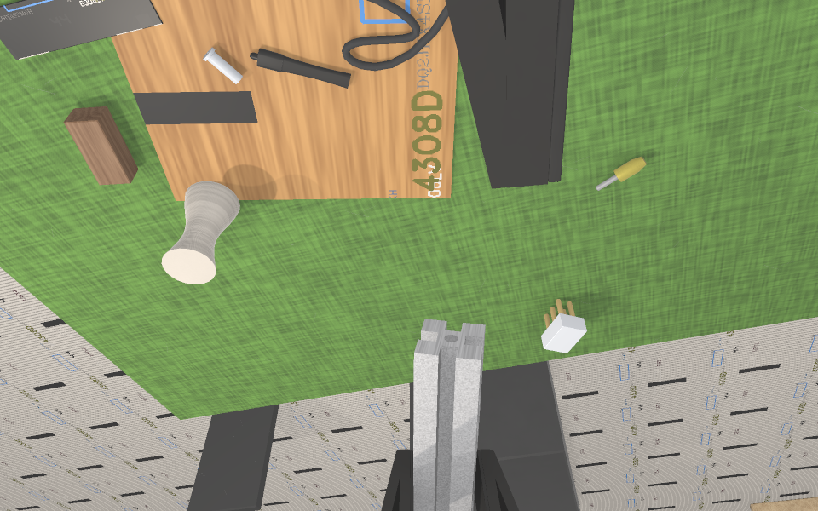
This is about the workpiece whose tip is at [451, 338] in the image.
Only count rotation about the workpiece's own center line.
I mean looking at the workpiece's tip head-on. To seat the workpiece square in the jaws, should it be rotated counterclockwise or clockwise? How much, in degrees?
Counterclockwise, 11°
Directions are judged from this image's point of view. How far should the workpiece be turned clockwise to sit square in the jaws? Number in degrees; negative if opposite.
-11
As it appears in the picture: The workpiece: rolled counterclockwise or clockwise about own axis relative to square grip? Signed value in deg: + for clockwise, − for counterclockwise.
11
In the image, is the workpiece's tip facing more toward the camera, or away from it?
Toward
